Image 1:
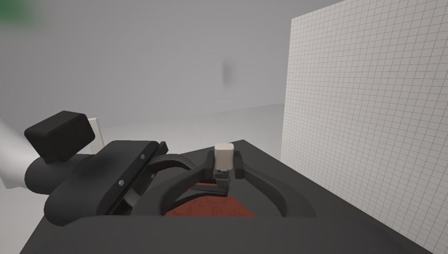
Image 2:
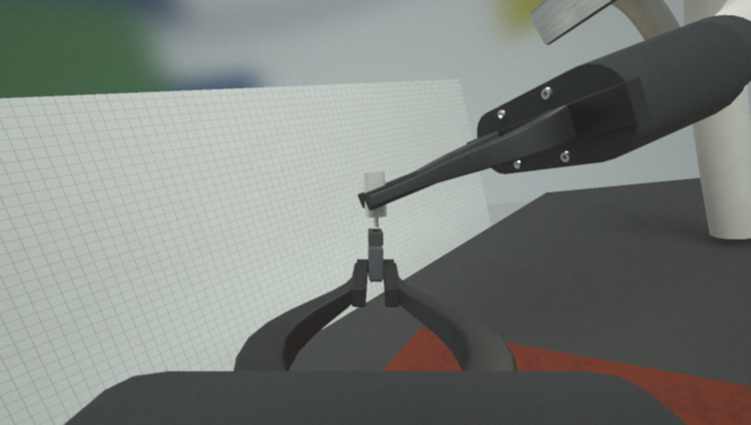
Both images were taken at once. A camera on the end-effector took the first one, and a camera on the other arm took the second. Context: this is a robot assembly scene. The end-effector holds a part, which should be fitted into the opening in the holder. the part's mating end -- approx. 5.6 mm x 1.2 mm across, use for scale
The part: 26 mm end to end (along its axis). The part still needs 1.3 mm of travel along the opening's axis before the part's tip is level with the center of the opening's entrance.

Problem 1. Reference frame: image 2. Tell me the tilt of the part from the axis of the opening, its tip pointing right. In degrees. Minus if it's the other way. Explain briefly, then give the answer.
Tip at (376, 227)
20 mm back along its center line: (374, 185)
If it were straight, that would be at (376, 185)
The difference has a component of 2.2 px left
At about 2.12 px/mm, that's 2.2 / 2.12 = 1.0 mm
Its back end leans asin(1.0 / 20) = 3° that way, so its tip points right
=> 3

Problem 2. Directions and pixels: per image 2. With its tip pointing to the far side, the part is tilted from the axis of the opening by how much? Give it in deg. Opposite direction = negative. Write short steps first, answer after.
If it were straight, the part would be seen about 79° from end-on
It's seen about 83° from end-on
Its back end leans 83 - 79 = 4° to the far side, so its tip points to the near side
=> -4

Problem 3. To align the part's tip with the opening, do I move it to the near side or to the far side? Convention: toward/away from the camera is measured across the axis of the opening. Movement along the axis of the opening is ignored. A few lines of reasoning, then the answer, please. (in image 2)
Image 2: tip at (376, 227), opening at (375, 230)
Image 1: tip at (223, 170), opening at (221, 170)
Let g be the gap along the axis, d the offset away from image 2's camera, and s the offset to the right in image 2
s ≈ 0.6 mm
In image 2 it looks 1.7 mm out along the axis: 0.98 g + 0.2 d = 1.7
In image 1 it looks 1.8 mm across the axis (right is positive): 0.96 d - 0.28 s = 1.8
Solving: g = 1.3 mm, d = 2.1 mm
=> Near side

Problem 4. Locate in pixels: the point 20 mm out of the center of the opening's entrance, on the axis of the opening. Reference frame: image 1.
(219, 153)

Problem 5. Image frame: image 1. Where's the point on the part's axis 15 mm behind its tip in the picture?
(224, 156)

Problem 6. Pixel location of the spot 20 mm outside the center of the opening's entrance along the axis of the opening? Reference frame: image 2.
(375, 188)

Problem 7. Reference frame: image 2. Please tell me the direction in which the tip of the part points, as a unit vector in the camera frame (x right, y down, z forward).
[0.06, 1.00, 0.06]

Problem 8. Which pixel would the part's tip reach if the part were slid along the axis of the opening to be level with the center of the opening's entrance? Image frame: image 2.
(376, 229)

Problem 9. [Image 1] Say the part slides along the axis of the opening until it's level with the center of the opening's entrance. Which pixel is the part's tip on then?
(224, 171)
